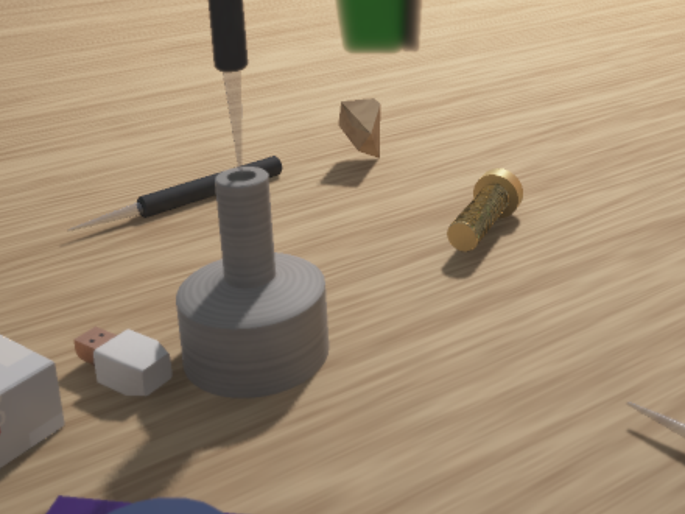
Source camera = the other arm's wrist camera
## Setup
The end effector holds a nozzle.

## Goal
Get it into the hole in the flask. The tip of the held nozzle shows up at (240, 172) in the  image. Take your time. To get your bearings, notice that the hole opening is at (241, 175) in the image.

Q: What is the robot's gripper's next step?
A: It's lined up and straight, so push it straight in.
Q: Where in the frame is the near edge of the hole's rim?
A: (242, 181)
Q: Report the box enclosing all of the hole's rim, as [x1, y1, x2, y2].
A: [226, 170, 256, 181]
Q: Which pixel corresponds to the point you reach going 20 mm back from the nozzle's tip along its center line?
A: (234, 104)
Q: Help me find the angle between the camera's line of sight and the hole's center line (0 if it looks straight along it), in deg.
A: 68
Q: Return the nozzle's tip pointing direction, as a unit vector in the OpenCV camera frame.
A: [0.04, 0.96, 0.26]
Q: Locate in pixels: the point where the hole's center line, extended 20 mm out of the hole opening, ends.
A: (235, 108)
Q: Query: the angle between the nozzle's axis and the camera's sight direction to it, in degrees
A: 69
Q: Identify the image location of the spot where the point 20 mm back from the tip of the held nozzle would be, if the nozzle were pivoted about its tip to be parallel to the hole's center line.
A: (234, 104)
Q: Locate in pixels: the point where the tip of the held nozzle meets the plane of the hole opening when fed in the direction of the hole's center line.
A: (241, 176)
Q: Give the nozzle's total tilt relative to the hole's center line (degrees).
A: 0
